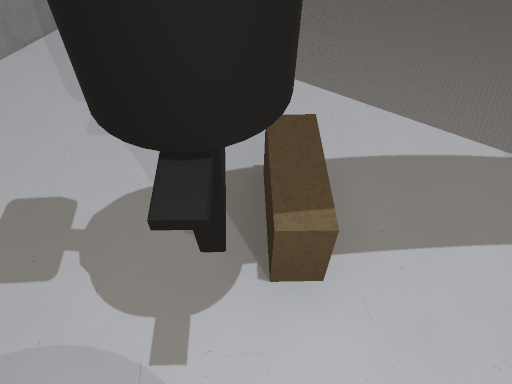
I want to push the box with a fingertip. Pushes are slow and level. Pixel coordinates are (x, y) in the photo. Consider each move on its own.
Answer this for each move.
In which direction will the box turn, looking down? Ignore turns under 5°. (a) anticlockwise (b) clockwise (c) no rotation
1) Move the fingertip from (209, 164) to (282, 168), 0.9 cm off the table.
b
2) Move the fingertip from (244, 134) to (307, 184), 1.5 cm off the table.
b
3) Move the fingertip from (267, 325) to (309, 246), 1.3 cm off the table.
a
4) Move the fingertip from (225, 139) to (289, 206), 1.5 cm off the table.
b
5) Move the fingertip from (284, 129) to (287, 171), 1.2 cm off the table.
c
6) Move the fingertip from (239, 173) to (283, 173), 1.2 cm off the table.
b
